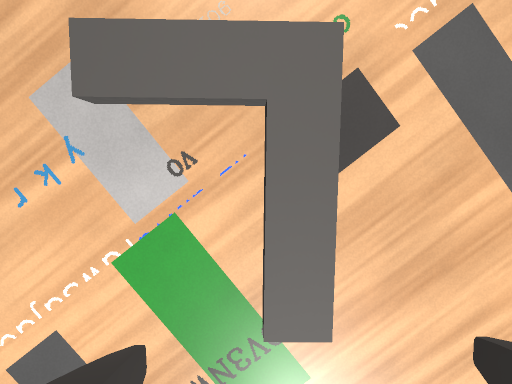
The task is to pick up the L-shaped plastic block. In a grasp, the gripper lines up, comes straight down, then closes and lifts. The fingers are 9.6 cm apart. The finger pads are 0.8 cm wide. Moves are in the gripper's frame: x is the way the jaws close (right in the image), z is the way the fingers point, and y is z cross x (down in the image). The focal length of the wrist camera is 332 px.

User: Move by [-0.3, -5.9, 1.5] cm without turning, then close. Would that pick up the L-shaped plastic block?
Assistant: Yes.

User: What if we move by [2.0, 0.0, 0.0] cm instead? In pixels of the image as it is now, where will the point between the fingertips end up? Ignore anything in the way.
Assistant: [379, 351]

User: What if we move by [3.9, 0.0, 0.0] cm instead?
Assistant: [442, 350]
